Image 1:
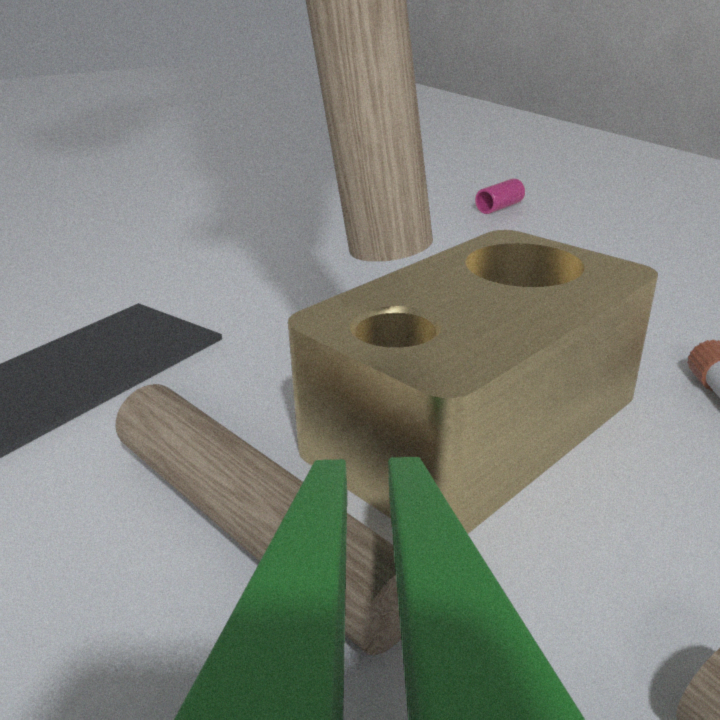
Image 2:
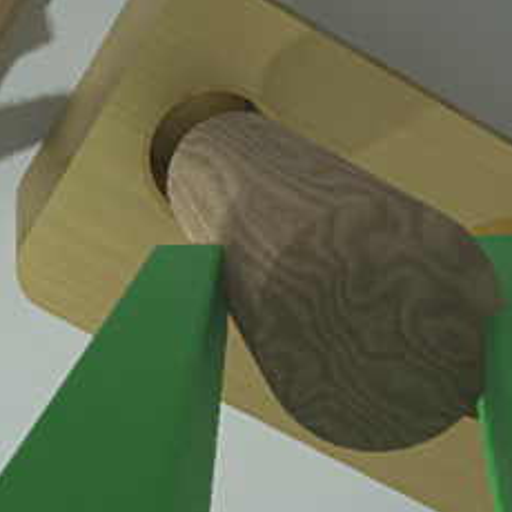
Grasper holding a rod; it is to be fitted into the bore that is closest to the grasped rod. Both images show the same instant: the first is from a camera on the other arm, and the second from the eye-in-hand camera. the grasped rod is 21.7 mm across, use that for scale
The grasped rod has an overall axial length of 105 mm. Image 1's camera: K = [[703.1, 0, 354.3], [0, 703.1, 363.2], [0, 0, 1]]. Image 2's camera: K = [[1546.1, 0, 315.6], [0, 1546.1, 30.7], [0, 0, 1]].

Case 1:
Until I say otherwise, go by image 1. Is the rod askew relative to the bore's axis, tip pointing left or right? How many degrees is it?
Right, 8°
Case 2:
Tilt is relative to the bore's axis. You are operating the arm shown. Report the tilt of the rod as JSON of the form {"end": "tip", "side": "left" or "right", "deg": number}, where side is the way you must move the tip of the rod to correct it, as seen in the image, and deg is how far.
{"end": "tip", "side": "left", "deg": 8}
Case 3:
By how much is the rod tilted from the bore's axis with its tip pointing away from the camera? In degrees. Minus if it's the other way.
0
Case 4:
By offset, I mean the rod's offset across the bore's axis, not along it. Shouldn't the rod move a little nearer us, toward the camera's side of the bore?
Yes
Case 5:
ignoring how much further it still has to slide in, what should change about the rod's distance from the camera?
make it closer
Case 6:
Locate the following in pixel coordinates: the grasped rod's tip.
(390, 245)
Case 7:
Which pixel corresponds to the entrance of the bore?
(395, 325)
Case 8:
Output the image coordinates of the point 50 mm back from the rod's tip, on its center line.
(360, 34)
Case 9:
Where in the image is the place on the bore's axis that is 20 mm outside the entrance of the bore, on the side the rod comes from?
(395, 256)
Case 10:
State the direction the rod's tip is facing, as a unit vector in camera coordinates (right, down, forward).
[0.16, 0.86, 0.48]
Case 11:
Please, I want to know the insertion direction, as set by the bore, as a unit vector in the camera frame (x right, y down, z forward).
[0.03, 0.87, 0.50]
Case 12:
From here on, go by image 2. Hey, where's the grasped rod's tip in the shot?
(238, 182)
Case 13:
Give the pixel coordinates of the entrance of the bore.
(216, 157)
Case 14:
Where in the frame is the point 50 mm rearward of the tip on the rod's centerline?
(286, 230)
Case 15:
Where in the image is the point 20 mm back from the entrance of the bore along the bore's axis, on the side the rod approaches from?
(232, 187)
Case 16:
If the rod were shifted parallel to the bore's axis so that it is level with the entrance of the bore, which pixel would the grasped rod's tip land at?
(219, 149)
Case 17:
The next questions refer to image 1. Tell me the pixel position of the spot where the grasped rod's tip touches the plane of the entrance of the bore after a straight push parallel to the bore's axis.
(390, 324)
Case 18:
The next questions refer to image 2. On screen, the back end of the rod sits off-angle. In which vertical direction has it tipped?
Up
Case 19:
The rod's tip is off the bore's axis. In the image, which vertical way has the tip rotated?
Down
